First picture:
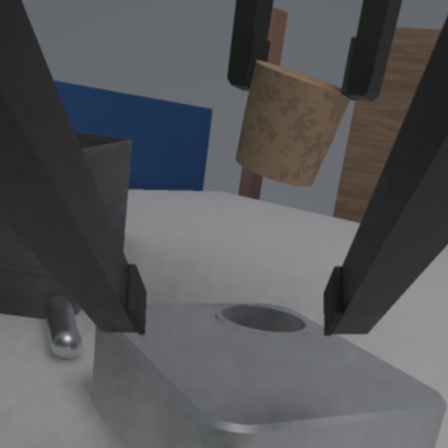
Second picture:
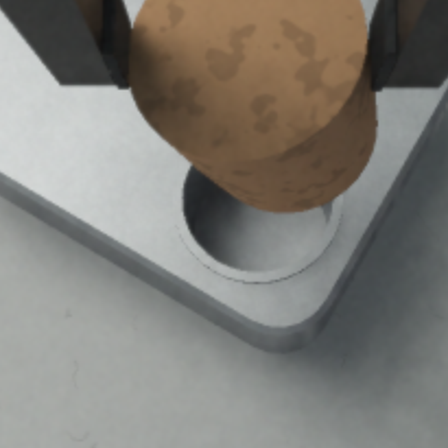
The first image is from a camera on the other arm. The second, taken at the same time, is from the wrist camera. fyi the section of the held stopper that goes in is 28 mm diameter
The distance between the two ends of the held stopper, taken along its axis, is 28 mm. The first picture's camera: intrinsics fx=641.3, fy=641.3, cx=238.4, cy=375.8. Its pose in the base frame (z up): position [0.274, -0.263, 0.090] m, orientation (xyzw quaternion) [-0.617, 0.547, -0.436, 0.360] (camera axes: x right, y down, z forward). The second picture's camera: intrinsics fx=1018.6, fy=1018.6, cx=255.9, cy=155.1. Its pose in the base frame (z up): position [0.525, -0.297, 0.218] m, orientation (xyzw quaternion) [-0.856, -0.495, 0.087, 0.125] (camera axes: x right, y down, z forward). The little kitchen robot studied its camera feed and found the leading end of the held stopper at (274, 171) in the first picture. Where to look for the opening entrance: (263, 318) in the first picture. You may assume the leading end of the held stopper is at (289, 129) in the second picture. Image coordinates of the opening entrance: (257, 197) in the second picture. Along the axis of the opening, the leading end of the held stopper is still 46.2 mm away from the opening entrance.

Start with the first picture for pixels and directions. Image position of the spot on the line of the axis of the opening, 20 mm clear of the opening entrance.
(273, 258)

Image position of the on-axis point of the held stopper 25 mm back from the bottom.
(301, 87)

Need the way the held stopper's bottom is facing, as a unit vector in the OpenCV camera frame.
[-0.29, 0.83, 0.48]

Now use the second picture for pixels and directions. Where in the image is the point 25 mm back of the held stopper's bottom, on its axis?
(249, 55)

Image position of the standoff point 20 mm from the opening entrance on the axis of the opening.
(254, 167)

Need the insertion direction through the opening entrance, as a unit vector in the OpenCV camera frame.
[0.02, 0.30, 0.95]

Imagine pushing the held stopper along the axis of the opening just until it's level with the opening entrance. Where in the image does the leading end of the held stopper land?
(288, 208)

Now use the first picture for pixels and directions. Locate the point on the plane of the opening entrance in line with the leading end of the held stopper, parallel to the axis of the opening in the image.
(251, 312)

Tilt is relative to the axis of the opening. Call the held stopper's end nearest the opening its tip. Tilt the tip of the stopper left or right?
Right

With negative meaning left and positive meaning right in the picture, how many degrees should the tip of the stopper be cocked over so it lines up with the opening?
9.3°

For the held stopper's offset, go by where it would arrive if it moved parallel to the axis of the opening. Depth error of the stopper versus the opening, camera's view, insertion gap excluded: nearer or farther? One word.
farther

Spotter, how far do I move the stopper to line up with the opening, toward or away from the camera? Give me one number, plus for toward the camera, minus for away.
+5 mm

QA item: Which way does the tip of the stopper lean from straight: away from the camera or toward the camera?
The tip leans 7.9° away from the camera.
